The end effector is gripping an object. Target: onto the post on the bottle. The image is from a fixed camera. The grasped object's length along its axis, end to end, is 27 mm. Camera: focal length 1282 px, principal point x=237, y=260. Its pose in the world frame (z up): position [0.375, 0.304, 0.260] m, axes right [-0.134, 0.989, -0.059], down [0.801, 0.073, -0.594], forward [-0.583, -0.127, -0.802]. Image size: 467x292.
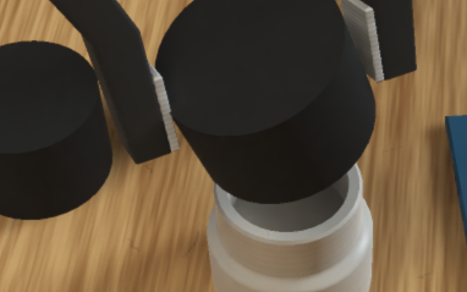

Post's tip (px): x=287, y=183
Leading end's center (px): x=286, y=124
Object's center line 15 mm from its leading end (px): x=265, y=84
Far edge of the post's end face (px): x=285, y=130
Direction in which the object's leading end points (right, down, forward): [0.31, 0.46, 0.83]
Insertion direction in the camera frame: [0.06, 0.59, 0.80]
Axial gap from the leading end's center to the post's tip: 21.7 mm
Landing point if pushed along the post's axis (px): x=288, y=189
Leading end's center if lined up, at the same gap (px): x=284, y=118
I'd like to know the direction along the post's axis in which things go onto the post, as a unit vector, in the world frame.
[0.00, 0.00, -1.00]
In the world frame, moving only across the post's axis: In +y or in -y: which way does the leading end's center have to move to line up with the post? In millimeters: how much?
0.4 mm -y
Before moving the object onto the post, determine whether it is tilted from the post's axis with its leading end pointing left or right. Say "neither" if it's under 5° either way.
Right
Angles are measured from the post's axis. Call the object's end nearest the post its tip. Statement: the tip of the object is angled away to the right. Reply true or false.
true
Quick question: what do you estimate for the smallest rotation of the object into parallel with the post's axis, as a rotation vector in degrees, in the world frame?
[-14, -9, 0]
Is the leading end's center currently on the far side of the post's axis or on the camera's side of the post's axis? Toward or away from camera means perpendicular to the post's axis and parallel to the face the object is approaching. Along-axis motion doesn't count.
Camera's side
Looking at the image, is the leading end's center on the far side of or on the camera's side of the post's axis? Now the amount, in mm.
1.7 mm to the camera's side
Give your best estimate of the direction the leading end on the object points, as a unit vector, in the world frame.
[-0.16, 0.24, -0.96]
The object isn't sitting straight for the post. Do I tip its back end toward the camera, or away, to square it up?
Away
